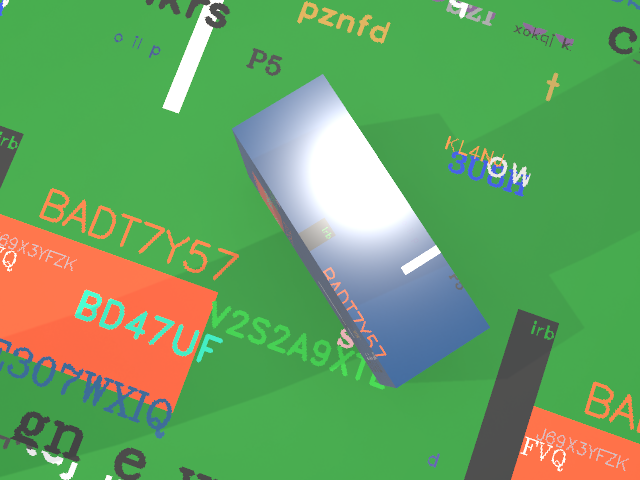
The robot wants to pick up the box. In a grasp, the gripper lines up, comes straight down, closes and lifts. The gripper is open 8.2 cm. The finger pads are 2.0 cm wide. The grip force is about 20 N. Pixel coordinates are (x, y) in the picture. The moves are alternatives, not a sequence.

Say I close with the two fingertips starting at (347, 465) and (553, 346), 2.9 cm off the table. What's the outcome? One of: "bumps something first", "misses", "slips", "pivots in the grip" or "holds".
misses

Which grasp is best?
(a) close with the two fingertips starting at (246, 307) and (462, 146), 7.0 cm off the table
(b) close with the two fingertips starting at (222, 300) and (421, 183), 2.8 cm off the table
(b)

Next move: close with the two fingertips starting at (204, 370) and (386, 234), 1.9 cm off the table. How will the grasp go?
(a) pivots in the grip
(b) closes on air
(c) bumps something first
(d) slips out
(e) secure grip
c

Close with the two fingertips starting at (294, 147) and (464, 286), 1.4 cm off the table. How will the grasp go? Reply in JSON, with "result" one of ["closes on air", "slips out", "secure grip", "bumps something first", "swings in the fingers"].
{"result": "bumps something first"}

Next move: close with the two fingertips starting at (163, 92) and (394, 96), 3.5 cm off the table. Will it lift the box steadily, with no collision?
No.
